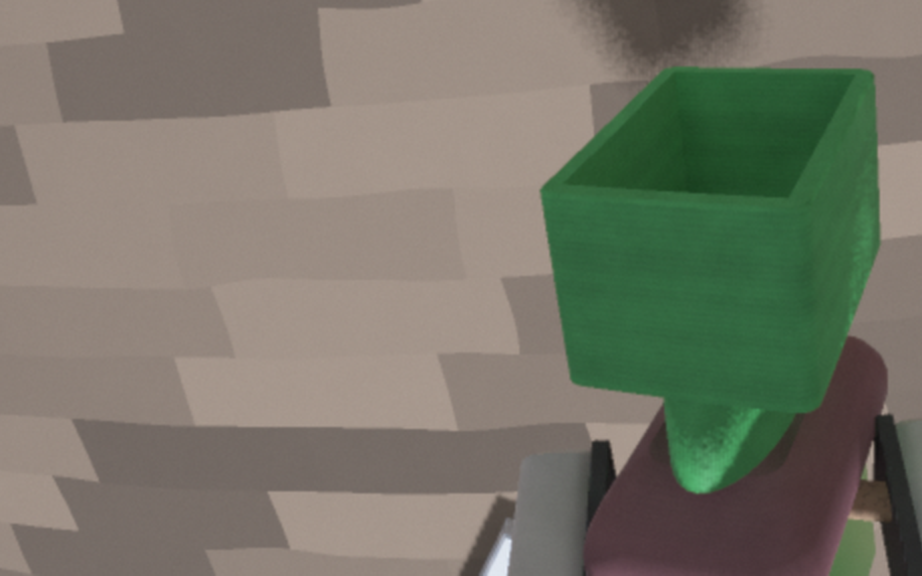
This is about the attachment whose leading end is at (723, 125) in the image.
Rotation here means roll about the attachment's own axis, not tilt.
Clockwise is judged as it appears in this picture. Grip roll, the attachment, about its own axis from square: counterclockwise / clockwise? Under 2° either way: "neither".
Clockwise

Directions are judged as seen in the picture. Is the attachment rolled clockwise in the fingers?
Yes
